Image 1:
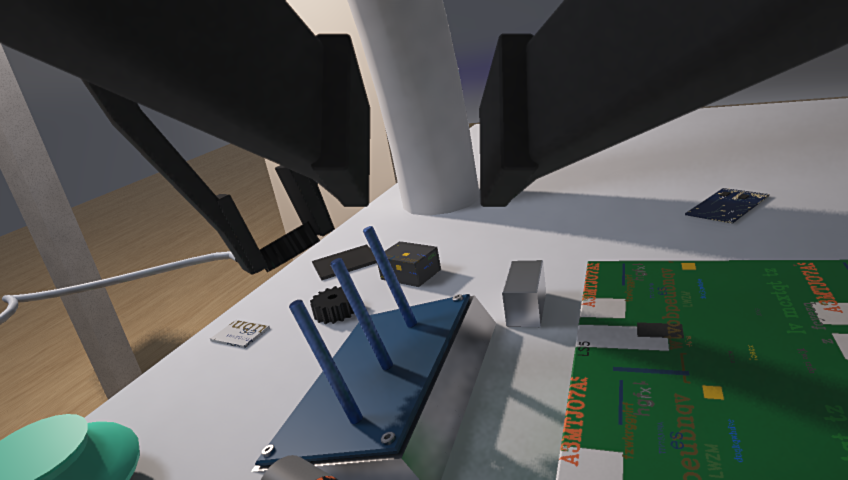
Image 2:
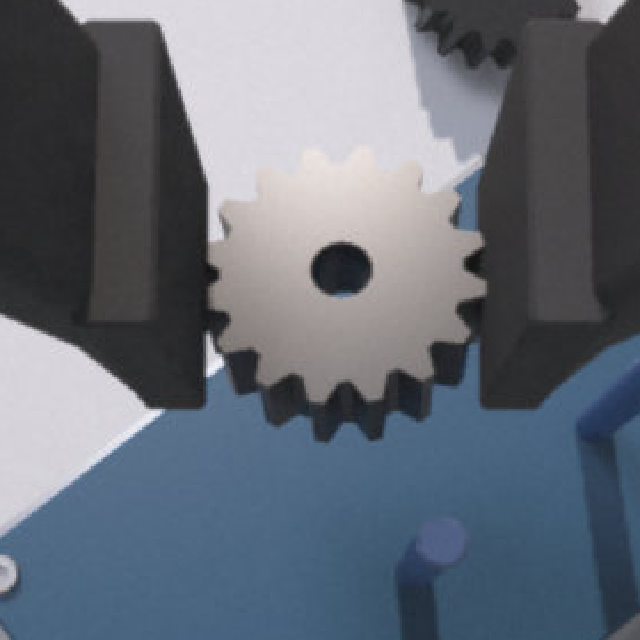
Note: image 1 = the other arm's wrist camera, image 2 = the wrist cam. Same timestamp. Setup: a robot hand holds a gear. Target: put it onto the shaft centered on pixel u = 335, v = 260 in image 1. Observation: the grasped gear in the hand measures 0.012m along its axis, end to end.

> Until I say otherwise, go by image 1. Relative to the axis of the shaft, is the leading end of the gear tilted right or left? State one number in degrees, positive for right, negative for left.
4.7
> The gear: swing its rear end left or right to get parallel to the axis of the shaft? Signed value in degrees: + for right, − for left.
4.7
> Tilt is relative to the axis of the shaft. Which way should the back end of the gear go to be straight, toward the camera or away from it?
Toward the camera, by 11.1°.
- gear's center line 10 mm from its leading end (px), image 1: (283, 239)
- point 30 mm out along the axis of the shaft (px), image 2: (468, 519)
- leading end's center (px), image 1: (294, 256)
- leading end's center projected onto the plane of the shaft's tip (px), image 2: (344, 330)
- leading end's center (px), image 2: (344, 318)
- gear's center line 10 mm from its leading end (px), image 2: (341, 277)
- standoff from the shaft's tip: 5.8 mm
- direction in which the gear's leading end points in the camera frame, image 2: [0.03, 0.34, 0.94]
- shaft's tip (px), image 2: (443, 542)
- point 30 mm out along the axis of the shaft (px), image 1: (308, 204)
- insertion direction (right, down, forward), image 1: [0.38, 0.88, 0.28]
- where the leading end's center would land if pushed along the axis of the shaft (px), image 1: (299, 266)
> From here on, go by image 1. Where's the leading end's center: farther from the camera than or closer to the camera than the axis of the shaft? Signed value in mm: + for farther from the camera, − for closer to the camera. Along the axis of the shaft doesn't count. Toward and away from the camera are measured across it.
21.8
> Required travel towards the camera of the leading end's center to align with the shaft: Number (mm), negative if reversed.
21.8
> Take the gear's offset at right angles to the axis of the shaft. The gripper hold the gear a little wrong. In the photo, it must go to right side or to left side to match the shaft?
Right side
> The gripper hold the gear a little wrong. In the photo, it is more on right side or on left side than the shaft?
Left side
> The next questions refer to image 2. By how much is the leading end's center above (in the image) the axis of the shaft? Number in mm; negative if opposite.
25.3
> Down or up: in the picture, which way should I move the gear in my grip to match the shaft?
down
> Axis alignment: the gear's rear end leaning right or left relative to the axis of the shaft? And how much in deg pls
1.9° left
